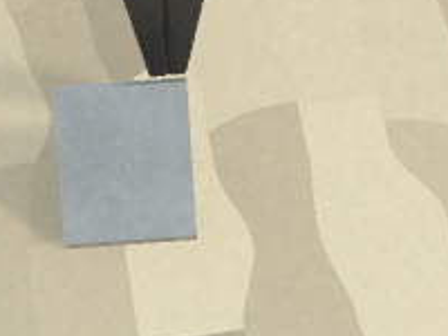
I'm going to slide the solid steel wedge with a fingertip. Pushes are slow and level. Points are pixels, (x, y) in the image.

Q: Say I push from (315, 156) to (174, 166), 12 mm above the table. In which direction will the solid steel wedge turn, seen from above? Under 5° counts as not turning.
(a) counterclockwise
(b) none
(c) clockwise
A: b
